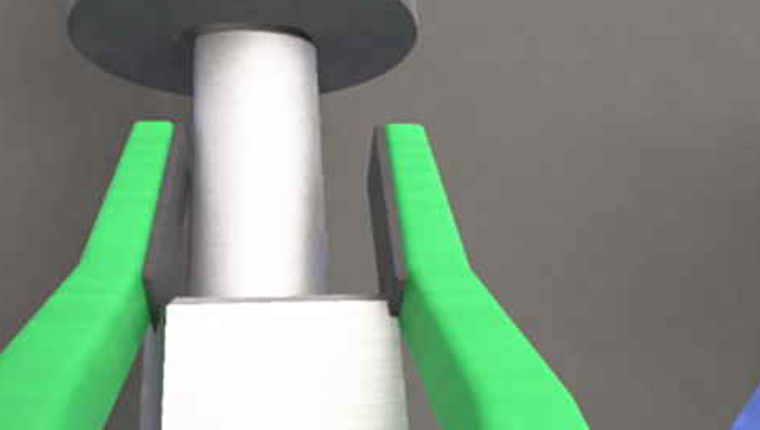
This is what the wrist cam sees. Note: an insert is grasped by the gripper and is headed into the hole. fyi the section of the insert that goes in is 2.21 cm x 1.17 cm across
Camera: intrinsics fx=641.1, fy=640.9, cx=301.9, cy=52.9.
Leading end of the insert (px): (256,41)
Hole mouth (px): (243,39)
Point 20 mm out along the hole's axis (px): (241,147)
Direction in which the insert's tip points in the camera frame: [-0.04, -0.91, 0.42]
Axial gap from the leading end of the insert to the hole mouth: 0.4 mm
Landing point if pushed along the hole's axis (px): (256,39)
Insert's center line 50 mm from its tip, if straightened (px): (252,344)
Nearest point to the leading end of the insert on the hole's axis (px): (243,41)

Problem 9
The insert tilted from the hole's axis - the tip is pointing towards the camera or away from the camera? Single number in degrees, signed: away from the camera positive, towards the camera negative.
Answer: 2

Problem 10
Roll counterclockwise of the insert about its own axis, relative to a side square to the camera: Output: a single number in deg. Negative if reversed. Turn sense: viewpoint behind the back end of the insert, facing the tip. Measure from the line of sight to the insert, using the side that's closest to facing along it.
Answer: -14

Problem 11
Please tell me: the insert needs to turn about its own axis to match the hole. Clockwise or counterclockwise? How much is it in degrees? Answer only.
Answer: Counterclockwise, 16 deg

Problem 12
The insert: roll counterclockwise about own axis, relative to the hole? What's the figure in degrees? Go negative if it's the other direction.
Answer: -16

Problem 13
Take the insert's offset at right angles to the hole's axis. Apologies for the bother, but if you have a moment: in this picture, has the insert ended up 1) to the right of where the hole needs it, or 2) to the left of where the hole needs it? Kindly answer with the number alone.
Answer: 1

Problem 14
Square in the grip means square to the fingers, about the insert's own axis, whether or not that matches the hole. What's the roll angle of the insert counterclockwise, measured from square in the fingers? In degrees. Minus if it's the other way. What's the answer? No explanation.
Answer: -16

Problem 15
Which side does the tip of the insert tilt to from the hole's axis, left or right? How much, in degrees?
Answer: Left, 1 deg

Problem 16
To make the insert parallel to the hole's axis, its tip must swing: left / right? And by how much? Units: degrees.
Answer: Right, 1 deg

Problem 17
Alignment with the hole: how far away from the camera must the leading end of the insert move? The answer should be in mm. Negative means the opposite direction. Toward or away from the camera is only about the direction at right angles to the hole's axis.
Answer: 0.2
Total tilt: 2 deg
